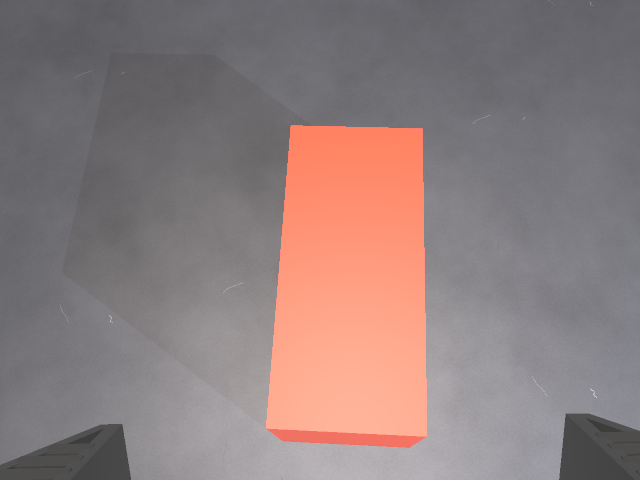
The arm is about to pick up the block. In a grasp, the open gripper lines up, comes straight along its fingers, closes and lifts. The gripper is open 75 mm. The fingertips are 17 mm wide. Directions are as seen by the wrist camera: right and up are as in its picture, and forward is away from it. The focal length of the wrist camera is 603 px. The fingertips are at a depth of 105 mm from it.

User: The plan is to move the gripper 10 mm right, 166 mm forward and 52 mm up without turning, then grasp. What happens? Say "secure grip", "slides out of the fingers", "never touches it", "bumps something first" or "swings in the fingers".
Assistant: secure grip
